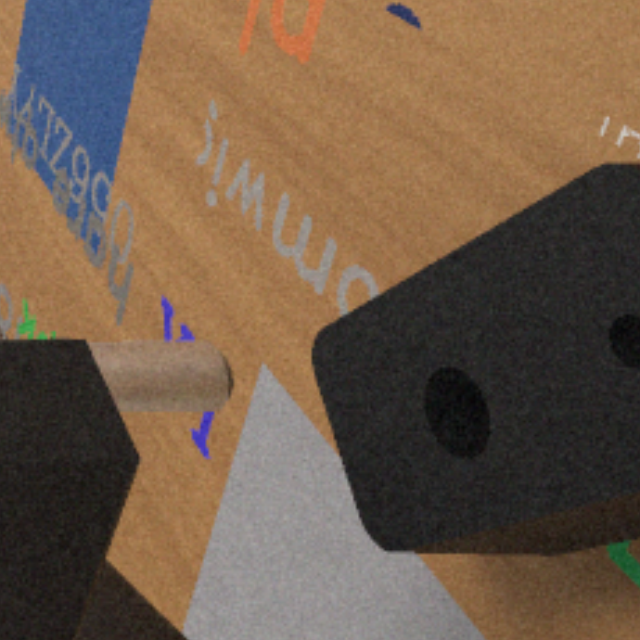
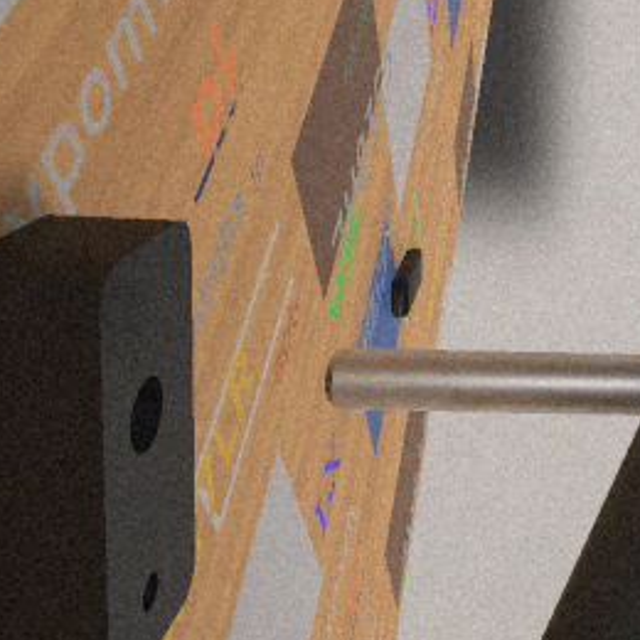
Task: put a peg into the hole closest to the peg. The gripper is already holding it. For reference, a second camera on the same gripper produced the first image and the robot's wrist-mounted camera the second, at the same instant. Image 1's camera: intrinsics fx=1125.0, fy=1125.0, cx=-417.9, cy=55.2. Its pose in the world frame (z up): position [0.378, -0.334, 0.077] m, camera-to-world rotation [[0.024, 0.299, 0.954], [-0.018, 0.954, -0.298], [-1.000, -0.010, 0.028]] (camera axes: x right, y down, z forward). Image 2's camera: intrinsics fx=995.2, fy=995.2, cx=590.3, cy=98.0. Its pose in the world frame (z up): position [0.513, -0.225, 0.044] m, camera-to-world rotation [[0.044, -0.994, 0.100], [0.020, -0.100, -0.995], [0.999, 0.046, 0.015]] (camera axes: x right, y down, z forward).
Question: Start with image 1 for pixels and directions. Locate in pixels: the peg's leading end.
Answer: [220, 375]

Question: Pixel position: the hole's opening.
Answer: [455, 412]

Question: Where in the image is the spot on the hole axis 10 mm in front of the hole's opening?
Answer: [344, 410]

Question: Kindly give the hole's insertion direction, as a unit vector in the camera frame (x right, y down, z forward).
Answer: [1.00, 0.01, -0.03]

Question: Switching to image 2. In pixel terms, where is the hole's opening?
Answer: [147, 414]

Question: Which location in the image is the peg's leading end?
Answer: [330, 378]

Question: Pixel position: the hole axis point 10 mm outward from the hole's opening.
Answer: [240, 418]

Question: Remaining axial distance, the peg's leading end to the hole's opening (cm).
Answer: 1.86 cm

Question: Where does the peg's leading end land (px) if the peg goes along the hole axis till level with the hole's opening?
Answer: [162, 371]

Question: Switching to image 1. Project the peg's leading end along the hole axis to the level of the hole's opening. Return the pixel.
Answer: [418, 378]

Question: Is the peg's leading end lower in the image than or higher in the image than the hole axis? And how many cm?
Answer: higher, 0.29 cm

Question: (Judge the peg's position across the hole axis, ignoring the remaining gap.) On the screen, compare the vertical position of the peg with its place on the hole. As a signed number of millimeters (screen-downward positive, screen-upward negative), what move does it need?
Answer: +2.9 mm

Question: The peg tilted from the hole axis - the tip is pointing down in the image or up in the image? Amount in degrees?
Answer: up, 2°

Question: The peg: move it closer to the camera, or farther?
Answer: Closer

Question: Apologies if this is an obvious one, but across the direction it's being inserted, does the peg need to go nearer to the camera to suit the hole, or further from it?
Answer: nearer
